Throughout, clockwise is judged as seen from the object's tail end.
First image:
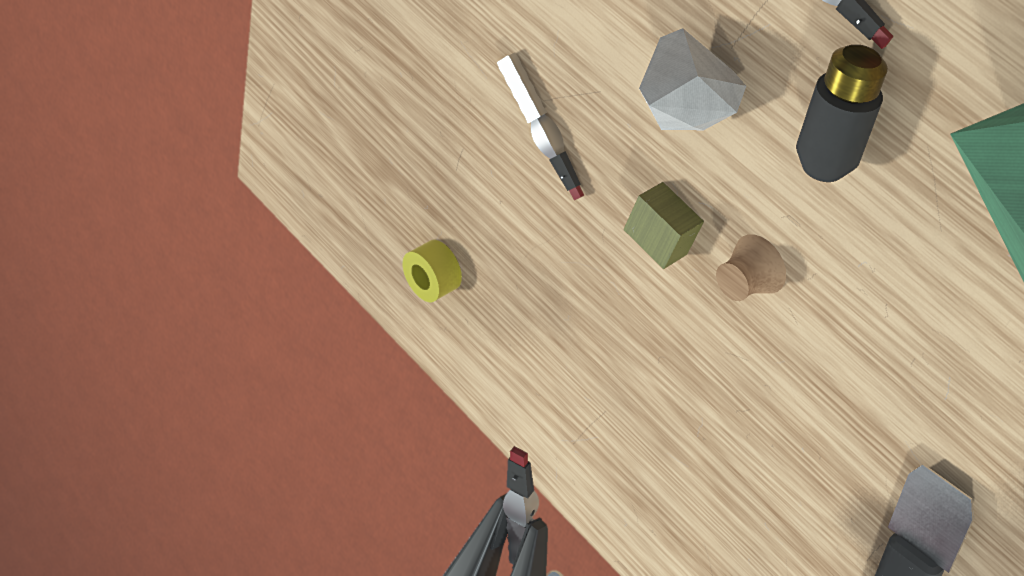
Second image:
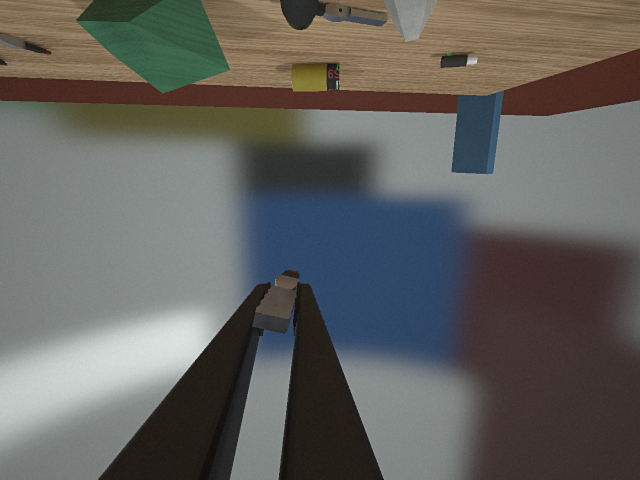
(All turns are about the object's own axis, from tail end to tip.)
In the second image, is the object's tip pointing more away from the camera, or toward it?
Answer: Away
